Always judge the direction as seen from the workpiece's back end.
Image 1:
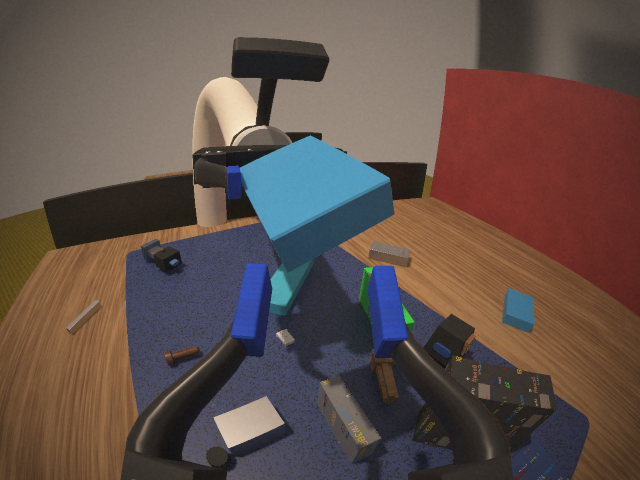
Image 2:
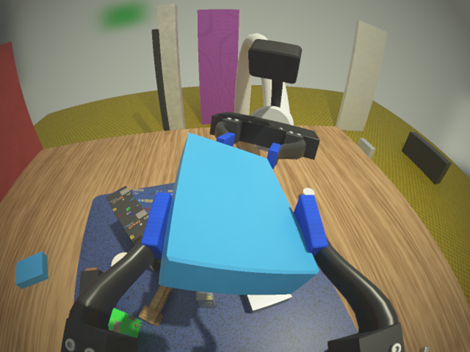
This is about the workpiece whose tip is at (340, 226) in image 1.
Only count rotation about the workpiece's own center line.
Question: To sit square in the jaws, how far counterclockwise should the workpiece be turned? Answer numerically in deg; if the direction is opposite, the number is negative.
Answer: 23
